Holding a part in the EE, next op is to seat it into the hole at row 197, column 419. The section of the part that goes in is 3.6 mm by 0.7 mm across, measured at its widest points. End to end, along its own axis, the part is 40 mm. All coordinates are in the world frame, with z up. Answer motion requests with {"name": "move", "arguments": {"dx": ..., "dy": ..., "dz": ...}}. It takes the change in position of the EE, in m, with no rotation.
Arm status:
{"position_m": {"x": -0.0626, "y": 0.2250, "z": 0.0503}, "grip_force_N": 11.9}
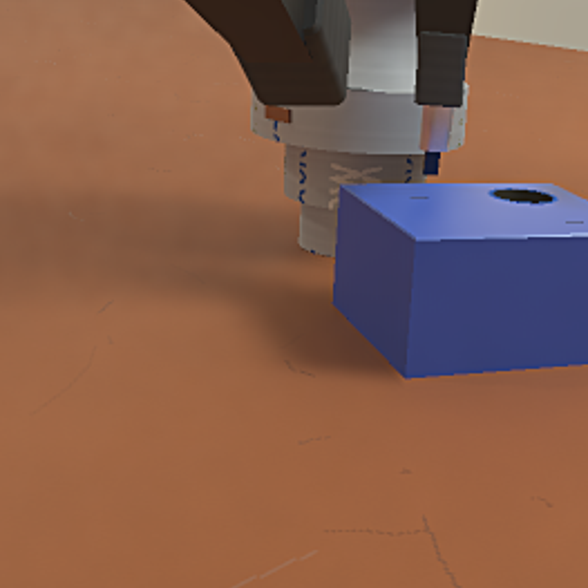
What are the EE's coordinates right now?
{"x": -0.0626, "y": 0.2250, "z": 0.0503}
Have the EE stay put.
{"name": "move", "arguments": {"dx": 0.0000, "dy": 0.0000, "dz": 0.0000}}
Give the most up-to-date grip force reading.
11.9 N
